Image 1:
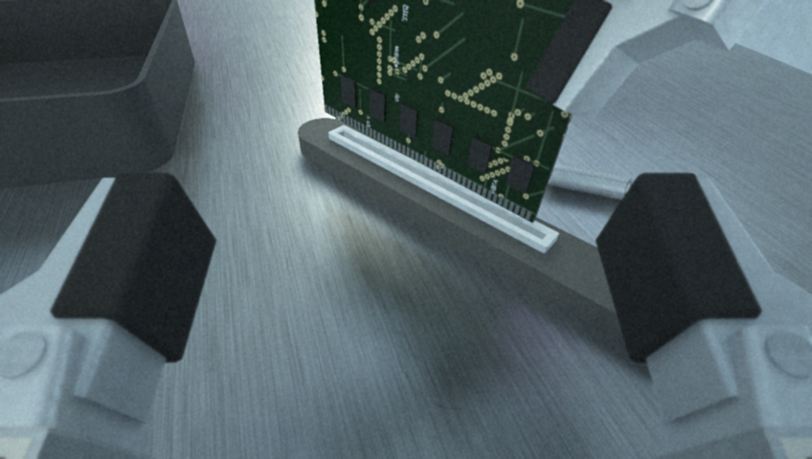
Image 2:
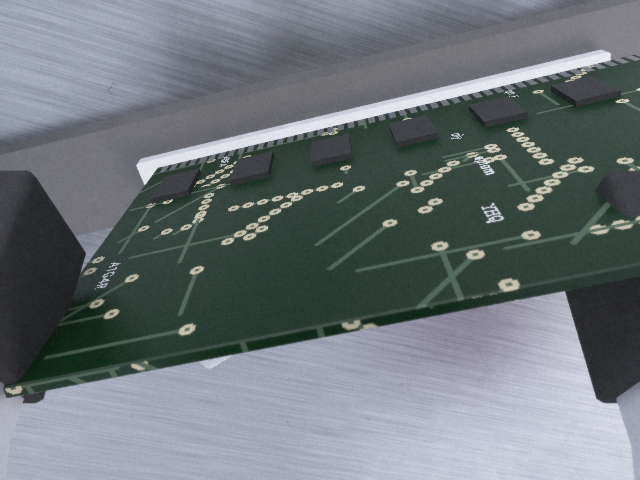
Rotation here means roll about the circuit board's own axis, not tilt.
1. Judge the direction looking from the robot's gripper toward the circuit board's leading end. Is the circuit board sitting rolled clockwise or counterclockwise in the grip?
counterclockwise
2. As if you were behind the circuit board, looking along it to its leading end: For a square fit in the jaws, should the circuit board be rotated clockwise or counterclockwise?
clockwise
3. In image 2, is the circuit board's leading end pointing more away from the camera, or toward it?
away
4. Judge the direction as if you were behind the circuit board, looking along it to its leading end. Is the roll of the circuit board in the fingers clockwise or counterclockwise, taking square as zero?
counterclockwise
